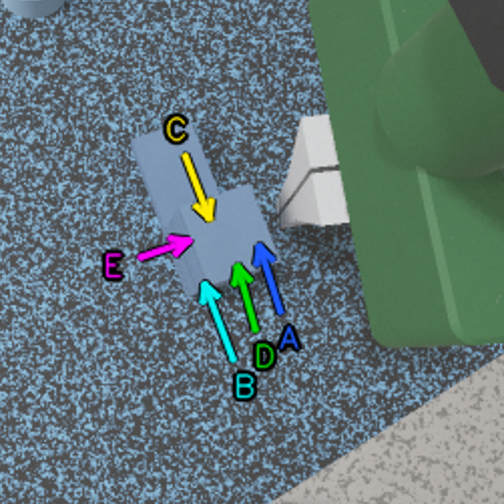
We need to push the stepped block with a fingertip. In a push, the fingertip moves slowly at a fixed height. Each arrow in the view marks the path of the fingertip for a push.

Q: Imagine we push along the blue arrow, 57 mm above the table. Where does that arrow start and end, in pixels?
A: From [280, 312] to [259, 246]

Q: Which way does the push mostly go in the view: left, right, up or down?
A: up

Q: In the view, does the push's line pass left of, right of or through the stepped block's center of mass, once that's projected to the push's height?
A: Right of it

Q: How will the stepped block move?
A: It slides, and turns counterclockwise by about 10° (seen from above).
